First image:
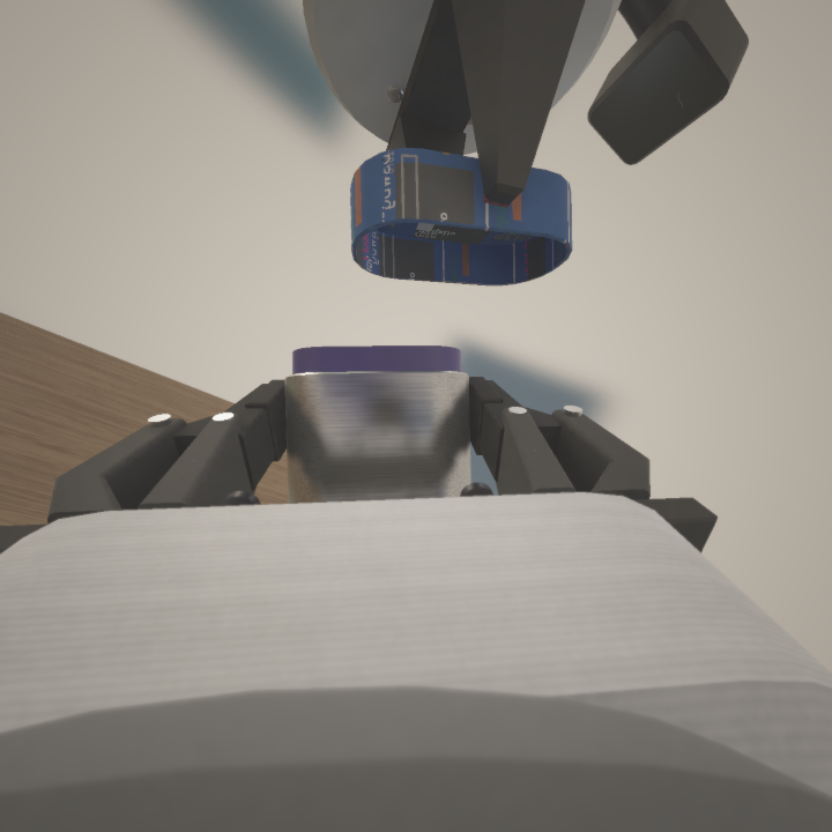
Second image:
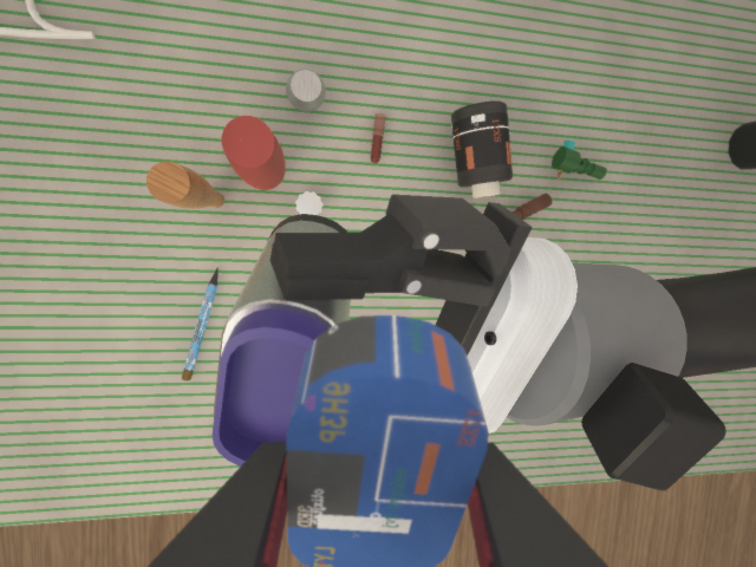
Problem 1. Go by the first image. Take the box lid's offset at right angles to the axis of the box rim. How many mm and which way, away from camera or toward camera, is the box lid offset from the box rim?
22.6 mm toward the camera.

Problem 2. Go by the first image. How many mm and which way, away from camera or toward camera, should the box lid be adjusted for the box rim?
22.6 mm away from the camera.

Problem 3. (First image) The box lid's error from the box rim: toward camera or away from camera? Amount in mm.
Toward camera, 22.6 mm.

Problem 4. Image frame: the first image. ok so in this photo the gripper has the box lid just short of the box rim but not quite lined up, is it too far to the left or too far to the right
too far to the right

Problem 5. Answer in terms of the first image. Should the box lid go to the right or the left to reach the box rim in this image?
The left

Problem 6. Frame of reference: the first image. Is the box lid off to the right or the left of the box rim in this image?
The right
